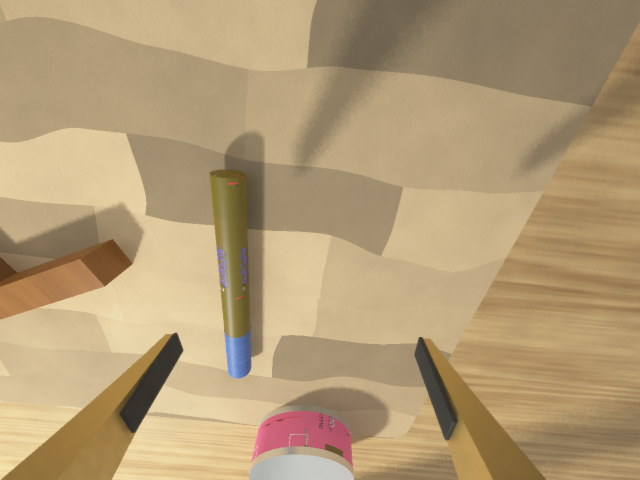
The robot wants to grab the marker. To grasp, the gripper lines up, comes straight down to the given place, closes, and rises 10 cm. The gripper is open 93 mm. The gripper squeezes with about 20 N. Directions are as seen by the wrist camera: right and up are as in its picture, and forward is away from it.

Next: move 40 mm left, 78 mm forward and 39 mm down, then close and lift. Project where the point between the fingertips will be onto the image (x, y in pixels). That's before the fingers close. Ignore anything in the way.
(250, 353)

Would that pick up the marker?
Yes
